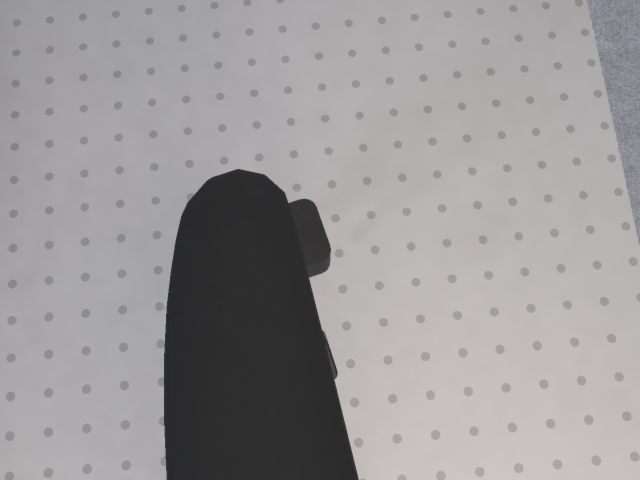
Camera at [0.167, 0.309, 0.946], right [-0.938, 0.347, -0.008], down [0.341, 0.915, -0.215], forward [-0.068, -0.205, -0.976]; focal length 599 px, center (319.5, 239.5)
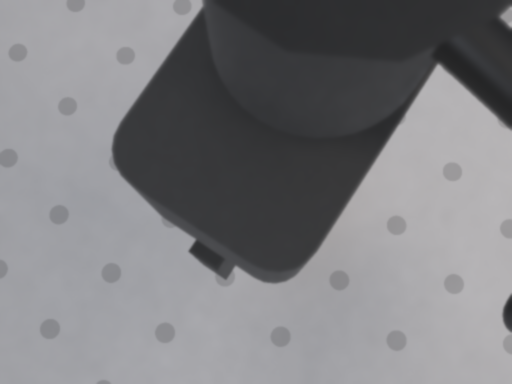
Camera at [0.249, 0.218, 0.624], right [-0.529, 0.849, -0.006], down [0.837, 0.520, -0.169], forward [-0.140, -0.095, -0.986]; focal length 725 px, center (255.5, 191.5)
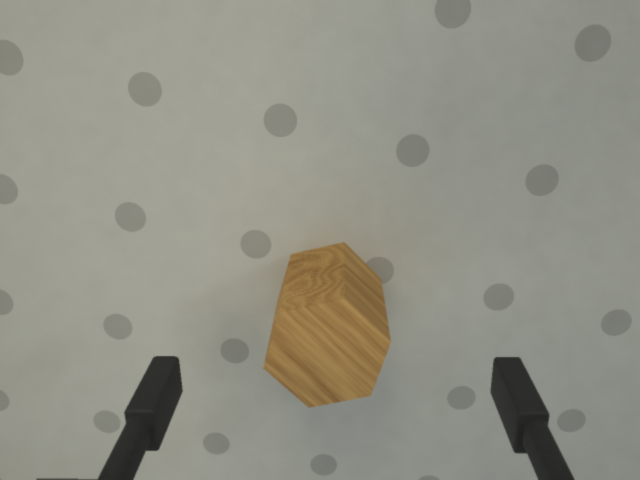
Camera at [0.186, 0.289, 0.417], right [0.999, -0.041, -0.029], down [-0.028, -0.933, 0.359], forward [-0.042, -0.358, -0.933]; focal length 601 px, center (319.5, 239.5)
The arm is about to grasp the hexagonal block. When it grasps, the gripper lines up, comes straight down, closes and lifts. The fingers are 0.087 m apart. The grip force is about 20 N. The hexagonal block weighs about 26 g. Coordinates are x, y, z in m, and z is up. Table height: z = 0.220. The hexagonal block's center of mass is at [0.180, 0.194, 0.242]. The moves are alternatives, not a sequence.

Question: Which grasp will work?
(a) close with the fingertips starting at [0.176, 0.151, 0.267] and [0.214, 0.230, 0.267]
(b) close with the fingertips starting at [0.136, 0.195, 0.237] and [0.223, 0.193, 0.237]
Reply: (b)
